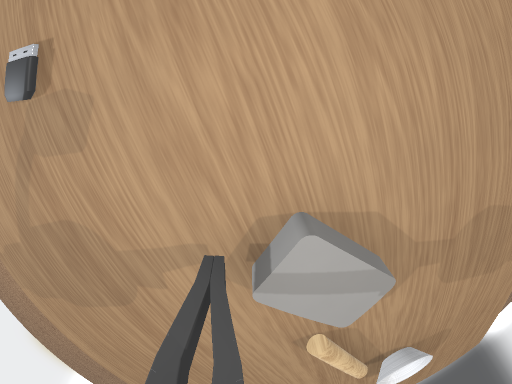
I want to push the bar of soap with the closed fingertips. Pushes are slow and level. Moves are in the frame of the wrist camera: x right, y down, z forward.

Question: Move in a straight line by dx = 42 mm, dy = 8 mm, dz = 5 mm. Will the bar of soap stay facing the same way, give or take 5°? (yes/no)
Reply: yes

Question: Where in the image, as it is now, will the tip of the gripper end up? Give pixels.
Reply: (283, 275)

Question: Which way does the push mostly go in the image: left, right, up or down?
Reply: right
